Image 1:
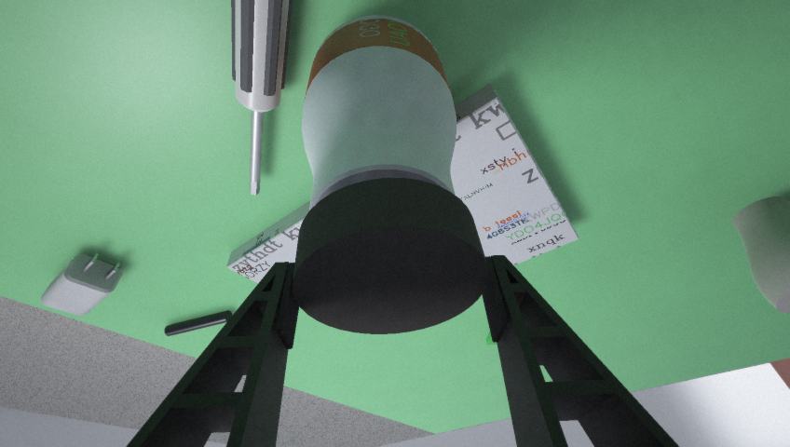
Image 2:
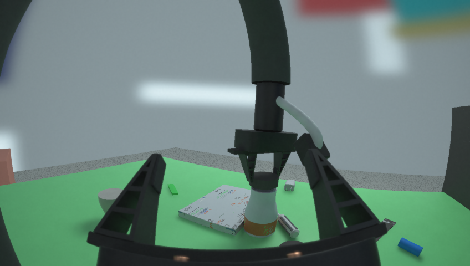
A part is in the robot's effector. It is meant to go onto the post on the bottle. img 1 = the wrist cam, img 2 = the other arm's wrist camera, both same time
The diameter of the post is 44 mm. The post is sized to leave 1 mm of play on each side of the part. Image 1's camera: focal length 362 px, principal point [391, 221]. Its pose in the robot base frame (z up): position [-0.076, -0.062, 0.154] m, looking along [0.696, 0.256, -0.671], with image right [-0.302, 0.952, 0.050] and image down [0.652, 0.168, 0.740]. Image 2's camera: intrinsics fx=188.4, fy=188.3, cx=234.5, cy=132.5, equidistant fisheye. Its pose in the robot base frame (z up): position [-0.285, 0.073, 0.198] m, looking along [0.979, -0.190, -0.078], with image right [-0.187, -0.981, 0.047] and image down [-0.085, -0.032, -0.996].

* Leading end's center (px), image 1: [387, 243]
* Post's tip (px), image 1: [384, 225]
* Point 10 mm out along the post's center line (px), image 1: [385, 252]
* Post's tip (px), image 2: [263, 187]
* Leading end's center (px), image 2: [263, 184]
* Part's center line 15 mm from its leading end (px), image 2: [264, 176]
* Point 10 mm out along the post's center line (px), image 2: [264, 182]
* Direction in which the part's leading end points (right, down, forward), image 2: [-0.03, 1.00, 0.09]
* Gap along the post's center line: 0.65 cm
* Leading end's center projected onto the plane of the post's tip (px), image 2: [263, 187]
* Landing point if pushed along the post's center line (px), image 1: [386, 226]
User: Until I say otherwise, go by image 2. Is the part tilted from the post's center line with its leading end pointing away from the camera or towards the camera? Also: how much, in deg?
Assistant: Away, 1°
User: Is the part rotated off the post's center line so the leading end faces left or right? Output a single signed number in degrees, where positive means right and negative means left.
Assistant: 1
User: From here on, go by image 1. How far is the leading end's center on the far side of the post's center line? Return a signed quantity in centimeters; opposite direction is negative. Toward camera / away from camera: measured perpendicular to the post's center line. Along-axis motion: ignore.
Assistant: 0.04
